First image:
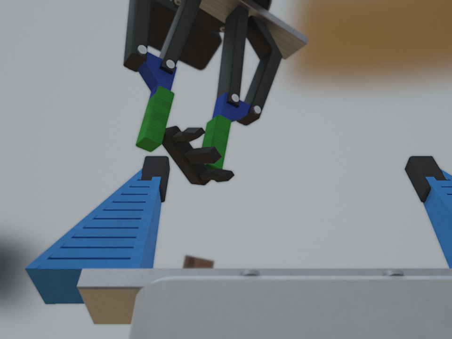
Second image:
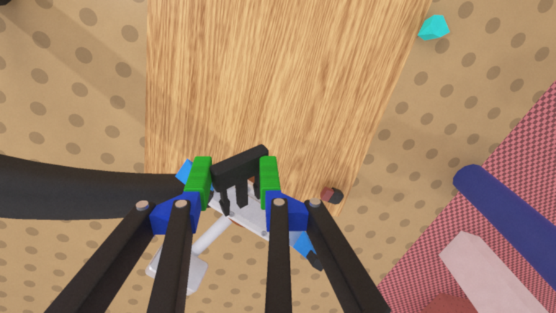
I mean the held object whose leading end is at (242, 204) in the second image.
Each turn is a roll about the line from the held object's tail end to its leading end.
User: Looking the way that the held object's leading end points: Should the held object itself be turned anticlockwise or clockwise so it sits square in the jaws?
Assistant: clockwise
